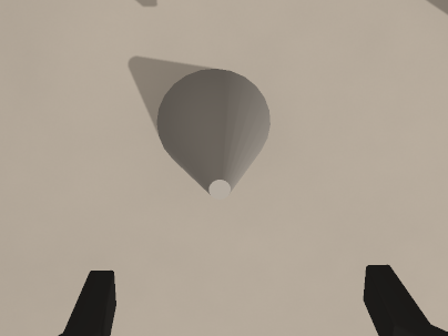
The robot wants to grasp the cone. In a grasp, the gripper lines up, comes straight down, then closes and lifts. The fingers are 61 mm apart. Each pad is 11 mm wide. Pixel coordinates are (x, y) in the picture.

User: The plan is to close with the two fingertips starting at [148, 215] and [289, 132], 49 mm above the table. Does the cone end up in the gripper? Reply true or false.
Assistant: true
